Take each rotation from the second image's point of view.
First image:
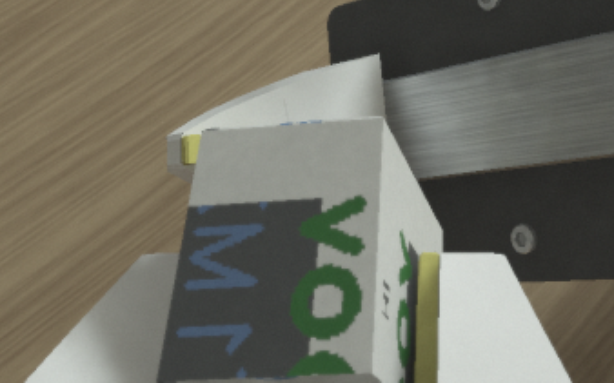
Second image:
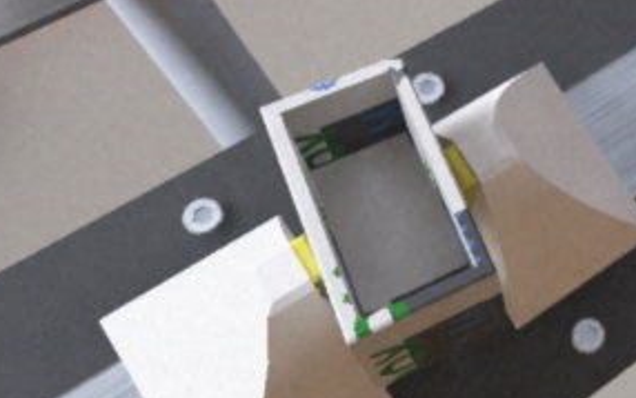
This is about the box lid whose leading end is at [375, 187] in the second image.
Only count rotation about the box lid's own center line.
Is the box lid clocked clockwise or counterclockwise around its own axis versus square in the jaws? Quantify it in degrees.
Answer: 9° clockwise
